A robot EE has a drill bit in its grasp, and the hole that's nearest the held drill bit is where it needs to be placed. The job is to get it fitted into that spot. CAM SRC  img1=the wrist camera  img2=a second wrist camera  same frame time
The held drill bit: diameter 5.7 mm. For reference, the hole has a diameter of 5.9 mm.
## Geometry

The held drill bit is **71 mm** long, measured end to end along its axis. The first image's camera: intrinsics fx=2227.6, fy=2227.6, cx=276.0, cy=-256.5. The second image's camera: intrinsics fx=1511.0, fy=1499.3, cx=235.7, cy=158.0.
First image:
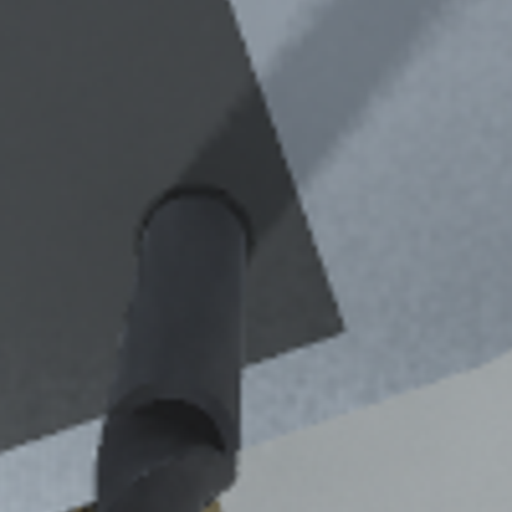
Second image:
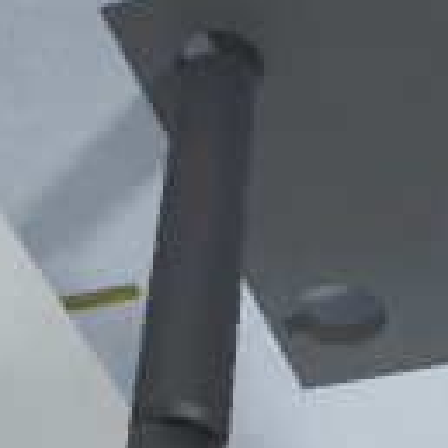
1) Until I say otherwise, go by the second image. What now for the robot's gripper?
It's lined up and straight, so guide it straight in.
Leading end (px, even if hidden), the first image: (194, 245)
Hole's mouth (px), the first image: (194, 241)
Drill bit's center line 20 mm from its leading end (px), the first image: (180, 361)
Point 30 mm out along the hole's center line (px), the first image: (175, 433)
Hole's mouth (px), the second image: (219, 66)
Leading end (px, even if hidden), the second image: (218, 77)
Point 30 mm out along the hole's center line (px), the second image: (180, 397)
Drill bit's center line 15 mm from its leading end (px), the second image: (201, 227)
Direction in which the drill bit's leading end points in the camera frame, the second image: [0.06, -0.68, 0.73]
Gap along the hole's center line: 1.1 mm
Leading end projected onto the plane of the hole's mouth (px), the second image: (219, 67)
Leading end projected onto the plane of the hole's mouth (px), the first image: (195, 239)

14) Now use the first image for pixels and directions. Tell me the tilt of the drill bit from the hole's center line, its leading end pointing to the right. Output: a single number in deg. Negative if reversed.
0

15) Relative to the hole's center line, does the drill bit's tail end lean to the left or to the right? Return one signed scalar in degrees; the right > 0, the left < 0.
0
